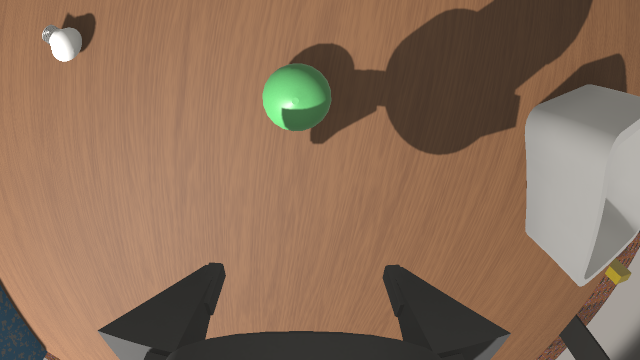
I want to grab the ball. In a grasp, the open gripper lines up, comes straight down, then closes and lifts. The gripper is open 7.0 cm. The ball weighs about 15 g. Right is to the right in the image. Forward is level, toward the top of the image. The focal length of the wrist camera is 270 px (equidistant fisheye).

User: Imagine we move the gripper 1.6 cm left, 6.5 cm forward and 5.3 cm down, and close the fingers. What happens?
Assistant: It's held firmly, and lifts cleanly.

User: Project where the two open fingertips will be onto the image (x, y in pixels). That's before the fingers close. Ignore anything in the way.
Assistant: (208, 103) and (339, 103)

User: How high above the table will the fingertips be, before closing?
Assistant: 2.1 cm

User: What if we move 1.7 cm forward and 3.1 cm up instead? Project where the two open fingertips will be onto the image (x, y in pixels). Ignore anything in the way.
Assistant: (192, 292) and (412, 295)

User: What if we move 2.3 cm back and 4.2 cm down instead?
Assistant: (248, 252) and (362, 254)

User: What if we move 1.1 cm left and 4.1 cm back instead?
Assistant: (221, 323) and (351, 327)
